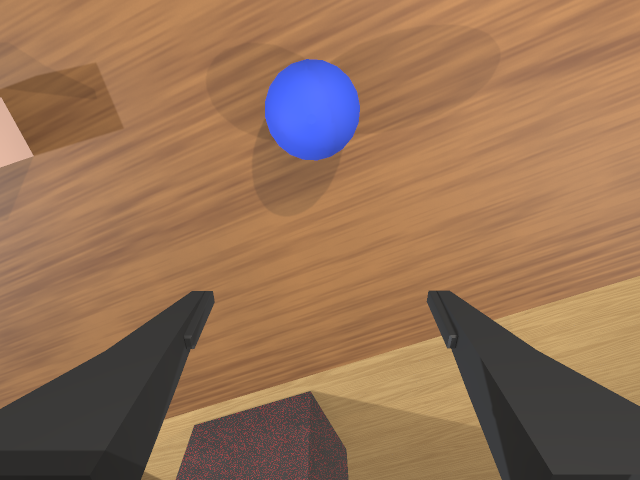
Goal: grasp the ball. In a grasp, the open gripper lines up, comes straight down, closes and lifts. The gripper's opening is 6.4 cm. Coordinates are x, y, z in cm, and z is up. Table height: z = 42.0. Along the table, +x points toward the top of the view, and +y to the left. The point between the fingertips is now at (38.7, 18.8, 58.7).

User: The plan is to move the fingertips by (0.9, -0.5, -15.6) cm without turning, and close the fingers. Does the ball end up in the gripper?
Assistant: No

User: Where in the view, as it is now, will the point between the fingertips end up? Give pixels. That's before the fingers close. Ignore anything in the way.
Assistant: (328, 149)

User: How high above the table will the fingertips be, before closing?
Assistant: 1.1 cm
